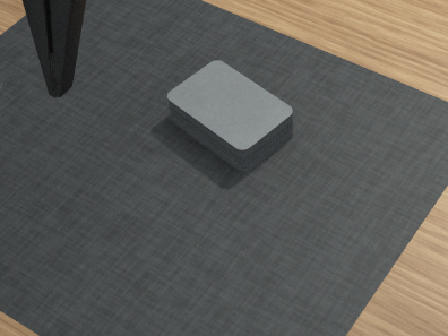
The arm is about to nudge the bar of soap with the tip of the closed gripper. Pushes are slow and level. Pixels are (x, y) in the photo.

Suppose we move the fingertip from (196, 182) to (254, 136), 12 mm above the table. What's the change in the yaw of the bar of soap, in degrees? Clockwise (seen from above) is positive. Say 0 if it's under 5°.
-34
